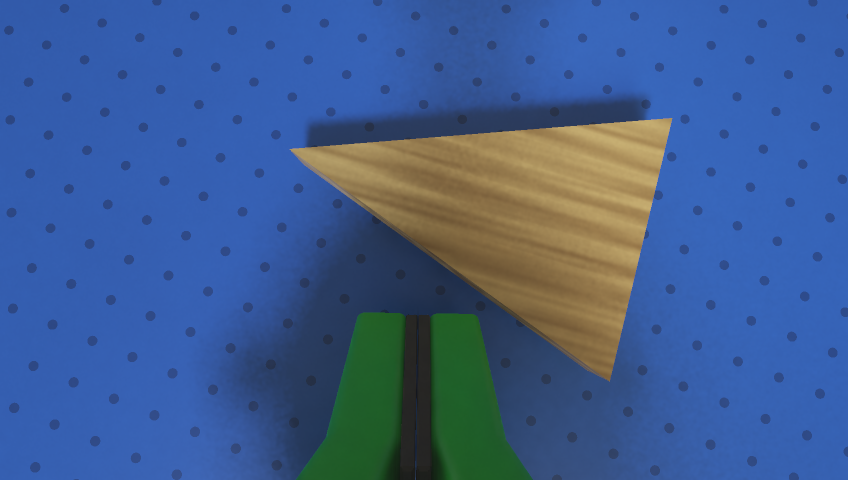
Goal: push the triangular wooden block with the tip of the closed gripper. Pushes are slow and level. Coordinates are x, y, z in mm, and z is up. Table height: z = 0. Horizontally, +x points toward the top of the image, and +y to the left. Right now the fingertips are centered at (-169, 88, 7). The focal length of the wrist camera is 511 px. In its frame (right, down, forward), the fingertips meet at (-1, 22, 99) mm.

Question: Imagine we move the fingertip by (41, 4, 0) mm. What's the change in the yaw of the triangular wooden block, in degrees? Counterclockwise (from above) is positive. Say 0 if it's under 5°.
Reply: -35

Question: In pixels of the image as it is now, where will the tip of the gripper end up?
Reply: (396, 146)

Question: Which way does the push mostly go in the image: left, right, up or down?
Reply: up

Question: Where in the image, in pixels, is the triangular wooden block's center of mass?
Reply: (517, 218)
